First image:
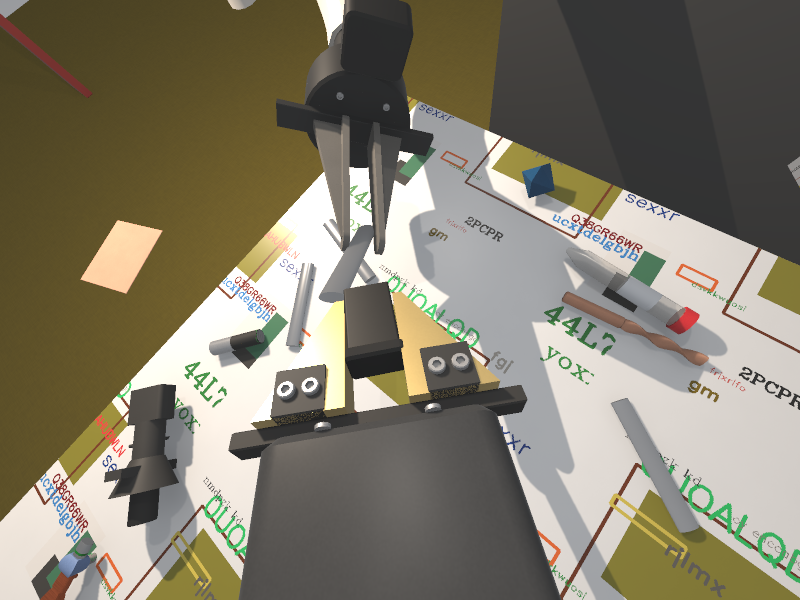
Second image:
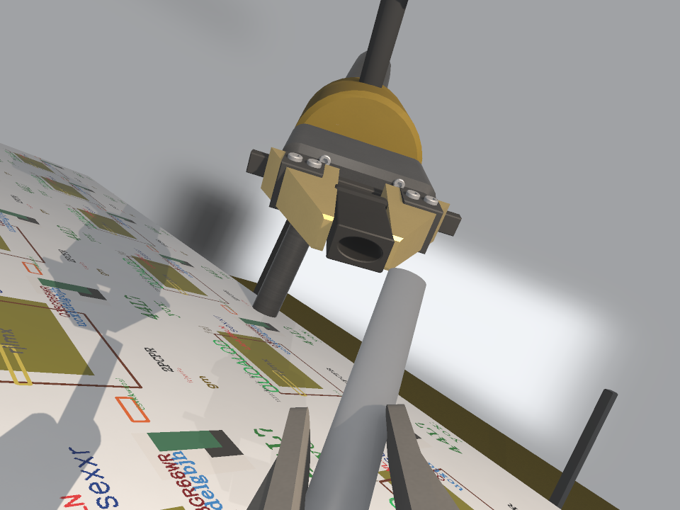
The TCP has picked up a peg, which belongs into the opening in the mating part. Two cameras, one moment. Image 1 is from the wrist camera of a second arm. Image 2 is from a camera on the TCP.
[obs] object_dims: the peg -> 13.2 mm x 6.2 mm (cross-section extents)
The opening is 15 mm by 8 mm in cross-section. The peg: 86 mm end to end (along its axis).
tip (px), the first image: [332, 297]
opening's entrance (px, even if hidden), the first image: [367, 294]
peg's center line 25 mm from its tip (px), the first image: [345, 271]
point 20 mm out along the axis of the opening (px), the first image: [363, 266]
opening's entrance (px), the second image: [360, 249]
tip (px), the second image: [407, 278]
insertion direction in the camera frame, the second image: [-0.01, -0.45, 0.89]
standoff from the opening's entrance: 5 mm
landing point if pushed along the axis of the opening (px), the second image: [405, 270]
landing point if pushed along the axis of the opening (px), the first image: [332, 305]

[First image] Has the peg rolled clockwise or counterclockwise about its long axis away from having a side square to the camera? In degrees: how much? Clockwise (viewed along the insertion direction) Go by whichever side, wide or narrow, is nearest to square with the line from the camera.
34° clockwise

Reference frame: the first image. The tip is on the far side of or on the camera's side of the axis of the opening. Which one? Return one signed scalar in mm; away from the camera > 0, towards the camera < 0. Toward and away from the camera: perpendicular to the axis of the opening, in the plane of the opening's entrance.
+5

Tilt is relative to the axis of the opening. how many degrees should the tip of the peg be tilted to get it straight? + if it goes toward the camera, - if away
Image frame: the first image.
-13°

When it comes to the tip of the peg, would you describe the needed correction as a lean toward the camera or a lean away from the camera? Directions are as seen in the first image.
Away

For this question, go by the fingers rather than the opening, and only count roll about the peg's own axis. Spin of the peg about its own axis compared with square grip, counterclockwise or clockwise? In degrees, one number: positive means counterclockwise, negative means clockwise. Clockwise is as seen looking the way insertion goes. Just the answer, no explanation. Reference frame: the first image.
-18

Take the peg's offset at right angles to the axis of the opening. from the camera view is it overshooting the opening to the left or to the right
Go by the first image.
to the left

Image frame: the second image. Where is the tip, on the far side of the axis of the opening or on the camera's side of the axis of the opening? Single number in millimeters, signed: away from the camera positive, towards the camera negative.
+11
